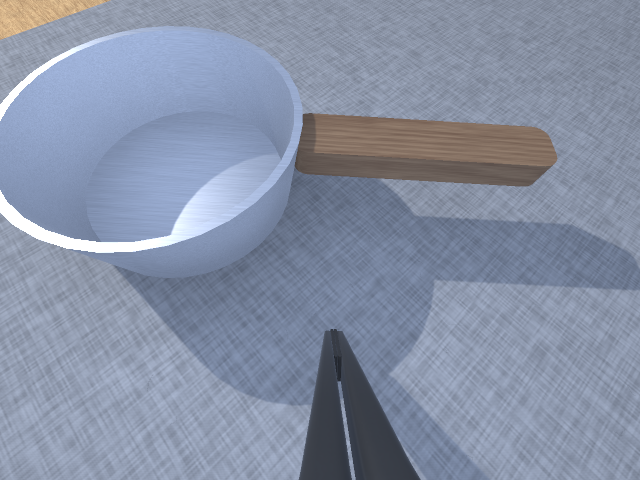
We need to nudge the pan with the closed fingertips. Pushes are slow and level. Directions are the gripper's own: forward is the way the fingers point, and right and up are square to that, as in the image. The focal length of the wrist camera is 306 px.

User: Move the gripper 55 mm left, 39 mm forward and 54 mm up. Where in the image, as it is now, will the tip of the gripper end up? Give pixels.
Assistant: (215, 193)

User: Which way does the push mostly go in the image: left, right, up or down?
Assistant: up

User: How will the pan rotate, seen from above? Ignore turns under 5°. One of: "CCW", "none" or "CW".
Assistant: none

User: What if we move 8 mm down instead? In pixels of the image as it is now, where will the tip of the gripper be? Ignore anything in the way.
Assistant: (332, 358)

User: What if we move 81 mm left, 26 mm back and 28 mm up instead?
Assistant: (55, 289)

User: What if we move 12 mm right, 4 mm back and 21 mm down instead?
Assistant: (363, 396)
